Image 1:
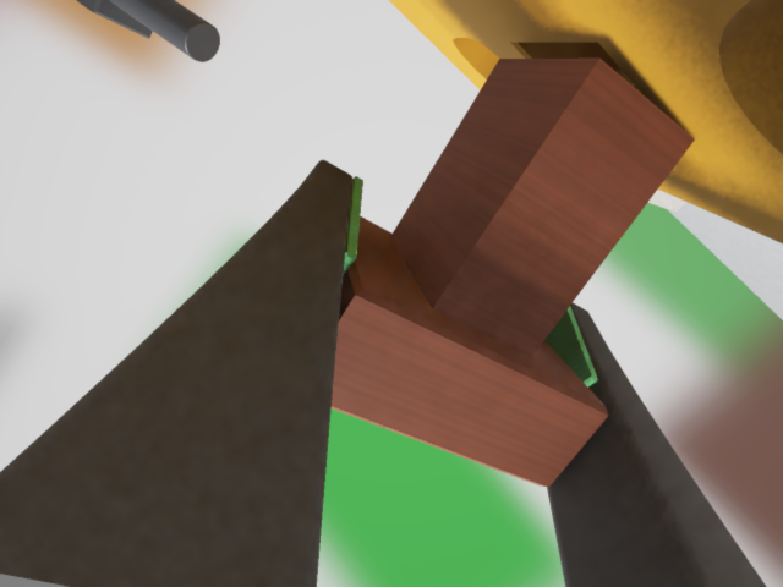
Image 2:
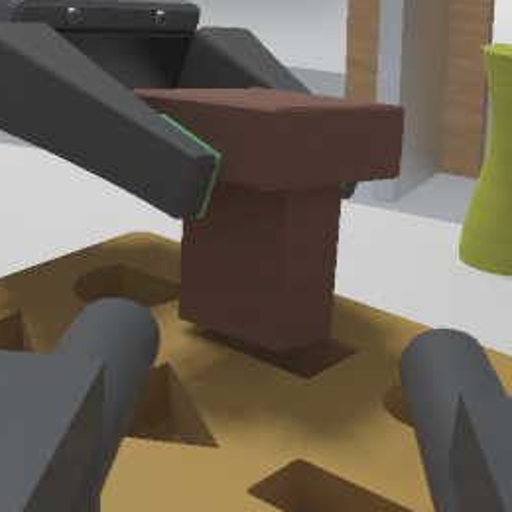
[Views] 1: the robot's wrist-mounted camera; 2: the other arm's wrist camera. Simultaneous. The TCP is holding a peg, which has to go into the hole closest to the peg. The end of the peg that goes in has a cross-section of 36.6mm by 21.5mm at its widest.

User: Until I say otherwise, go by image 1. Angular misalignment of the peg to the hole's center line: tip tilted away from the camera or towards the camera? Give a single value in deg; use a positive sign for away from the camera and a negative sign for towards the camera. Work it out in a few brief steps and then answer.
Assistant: If it were straight, the peg would be seen about 77° from end-on
It's seen about 77° from end-on
Its tail end leans 77 - 77 = 0°
Answer: 0

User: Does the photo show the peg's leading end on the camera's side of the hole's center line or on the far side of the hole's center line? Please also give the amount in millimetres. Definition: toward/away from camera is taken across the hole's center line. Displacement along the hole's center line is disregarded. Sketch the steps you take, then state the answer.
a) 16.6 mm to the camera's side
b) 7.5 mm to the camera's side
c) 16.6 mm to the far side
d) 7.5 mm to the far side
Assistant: Image 1: tip at (583, 93), hole at (586, 87)
Image 2: tip at (253, 327), hole at (278, 341)
Let g be the gap along the axis, d the offset away from image 1's camera, and s the offset to the right in image 1
s ≈ 0.3 mm
In image 1 it looks 1.0 mm out along the axis: 0.97 g + 0.24 d = 1.0
In image 2 it looks -7.1 mm across the axis (right is positive): 0.96 d + 0.27 s = -7.1
Solving: g = 2.9 mm, d = -7.5 mm
Answer: b

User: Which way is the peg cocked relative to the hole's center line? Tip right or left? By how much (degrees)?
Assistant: left, 9 degrees

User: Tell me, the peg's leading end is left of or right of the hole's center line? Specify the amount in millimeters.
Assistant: right, 0.3 mm

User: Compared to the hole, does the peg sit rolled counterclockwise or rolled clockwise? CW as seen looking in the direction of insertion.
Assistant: clockwise

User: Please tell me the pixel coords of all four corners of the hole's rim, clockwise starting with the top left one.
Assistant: (514, 45), (599, 46), (681, 143), (578, 114)

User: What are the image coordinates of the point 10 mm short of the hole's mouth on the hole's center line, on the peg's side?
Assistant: (549, 129)

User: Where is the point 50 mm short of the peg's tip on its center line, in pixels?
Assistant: (433, 317)

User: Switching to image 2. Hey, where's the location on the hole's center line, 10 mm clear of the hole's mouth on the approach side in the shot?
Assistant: (279, 307)

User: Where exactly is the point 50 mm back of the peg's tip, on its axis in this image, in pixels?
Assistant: (264, 144)

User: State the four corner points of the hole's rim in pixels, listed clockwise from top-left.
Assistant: (199, 334), (253, 310), (359, 349), (306, 377)

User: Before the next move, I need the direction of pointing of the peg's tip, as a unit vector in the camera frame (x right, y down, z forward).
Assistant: [-0.04, 0.94, 0.35]

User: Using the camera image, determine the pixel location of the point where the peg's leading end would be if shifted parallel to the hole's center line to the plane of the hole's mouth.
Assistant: (252, 337)

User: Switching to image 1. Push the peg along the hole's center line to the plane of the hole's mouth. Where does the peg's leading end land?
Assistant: (595, 80)
